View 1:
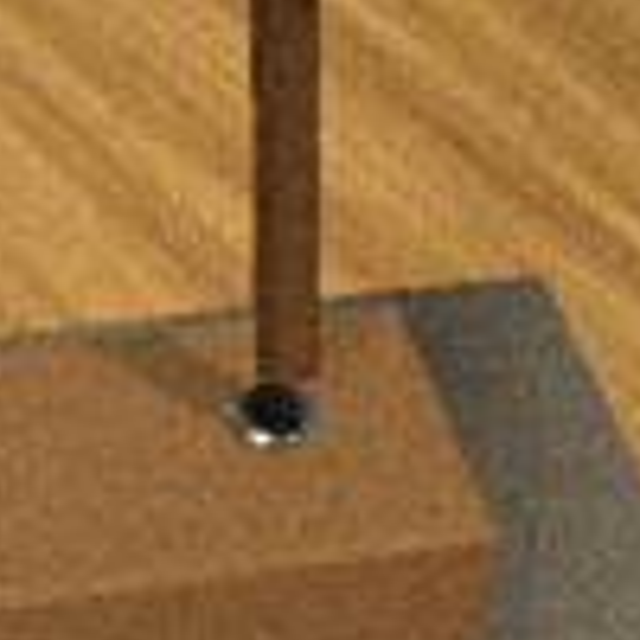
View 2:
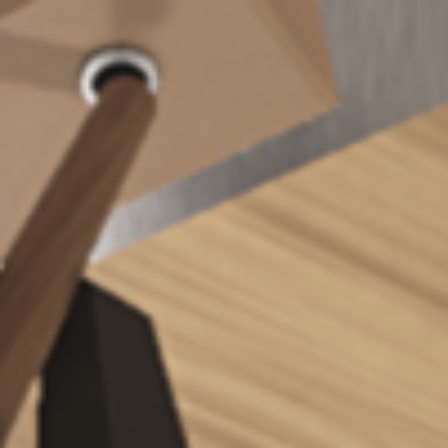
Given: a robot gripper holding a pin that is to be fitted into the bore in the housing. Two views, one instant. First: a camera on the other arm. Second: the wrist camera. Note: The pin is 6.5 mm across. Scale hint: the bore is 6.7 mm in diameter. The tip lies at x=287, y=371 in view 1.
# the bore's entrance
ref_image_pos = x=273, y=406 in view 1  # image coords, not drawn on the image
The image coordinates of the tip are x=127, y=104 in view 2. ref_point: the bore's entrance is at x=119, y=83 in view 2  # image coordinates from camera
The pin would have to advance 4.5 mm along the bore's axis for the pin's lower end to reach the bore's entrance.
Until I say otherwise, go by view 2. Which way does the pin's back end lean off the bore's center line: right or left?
left
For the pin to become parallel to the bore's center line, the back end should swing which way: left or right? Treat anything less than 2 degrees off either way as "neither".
right
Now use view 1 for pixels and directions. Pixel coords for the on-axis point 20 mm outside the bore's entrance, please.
x=296, y=257
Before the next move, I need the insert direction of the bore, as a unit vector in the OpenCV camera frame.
[0.03, 0.62, 0.79]
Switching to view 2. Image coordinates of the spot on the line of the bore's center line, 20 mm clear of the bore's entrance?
x=125, y=210
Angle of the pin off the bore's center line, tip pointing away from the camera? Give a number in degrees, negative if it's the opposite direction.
21.1
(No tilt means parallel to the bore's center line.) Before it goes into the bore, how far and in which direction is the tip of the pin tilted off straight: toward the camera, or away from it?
21.1° away from the camera
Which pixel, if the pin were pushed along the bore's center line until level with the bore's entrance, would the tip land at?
x=126, y=78
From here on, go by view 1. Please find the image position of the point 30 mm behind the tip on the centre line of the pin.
x=285, y=75
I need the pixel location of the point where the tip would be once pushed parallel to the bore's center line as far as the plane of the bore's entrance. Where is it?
x=282, y=403
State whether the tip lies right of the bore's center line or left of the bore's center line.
right
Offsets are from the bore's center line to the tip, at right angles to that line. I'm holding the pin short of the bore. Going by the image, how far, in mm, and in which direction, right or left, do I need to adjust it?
0.8 mm, left
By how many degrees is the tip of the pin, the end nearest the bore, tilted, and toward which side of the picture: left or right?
8.2° to the right
